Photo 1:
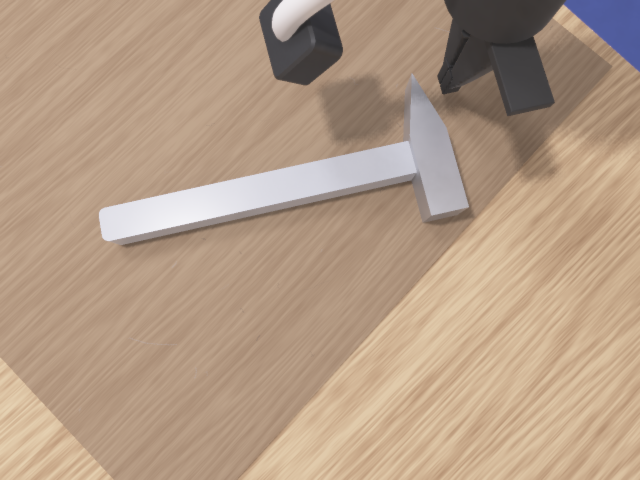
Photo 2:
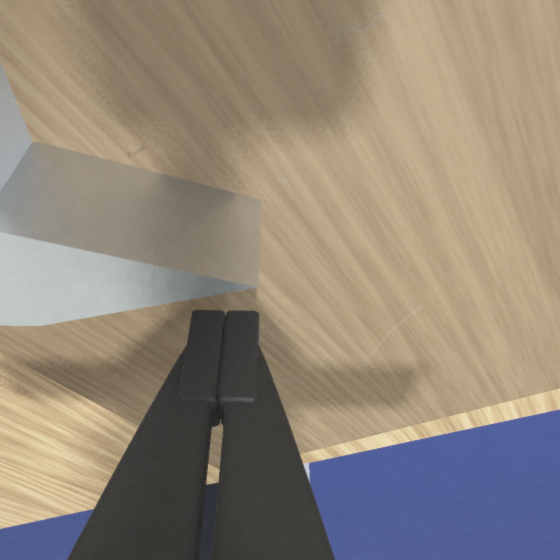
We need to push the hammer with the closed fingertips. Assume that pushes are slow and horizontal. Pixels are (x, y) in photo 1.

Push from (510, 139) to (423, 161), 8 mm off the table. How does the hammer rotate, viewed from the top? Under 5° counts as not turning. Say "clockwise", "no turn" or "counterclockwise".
no turn
